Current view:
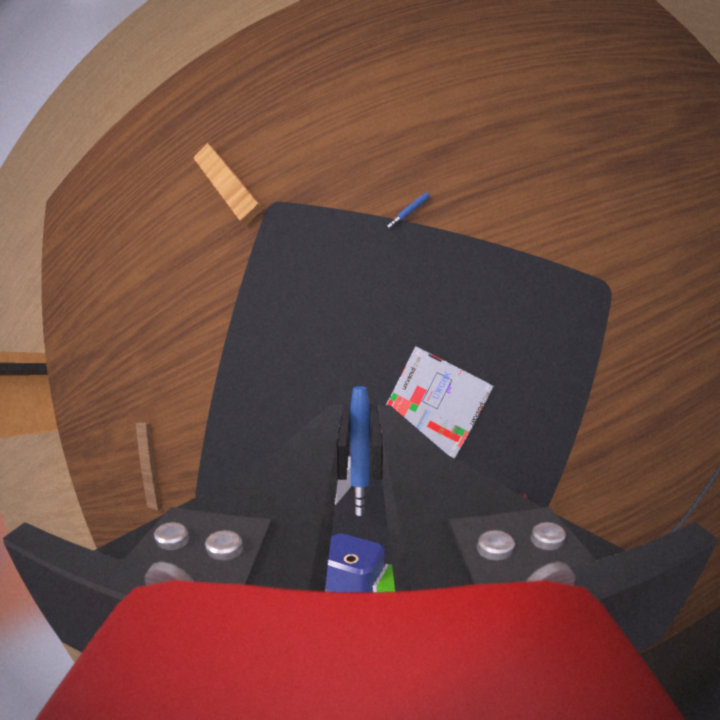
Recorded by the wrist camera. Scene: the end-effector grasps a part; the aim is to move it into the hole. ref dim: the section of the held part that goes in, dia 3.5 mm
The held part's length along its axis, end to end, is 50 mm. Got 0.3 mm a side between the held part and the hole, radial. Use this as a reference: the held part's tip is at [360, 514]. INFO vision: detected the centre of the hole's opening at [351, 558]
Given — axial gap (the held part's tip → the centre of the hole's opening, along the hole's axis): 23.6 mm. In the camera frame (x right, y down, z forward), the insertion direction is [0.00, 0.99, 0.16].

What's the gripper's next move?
Move the part 4 mm left. Then push it straight in.

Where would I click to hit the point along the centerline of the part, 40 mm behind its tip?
[360, 415]

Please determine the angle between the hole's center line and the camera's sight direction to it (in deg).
48°

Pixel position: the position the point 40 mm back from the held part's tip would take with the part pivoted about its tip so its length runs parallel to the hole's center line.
[360, 415]

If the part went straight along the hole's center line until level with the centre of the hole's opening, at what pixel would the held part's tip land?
[360, 558]
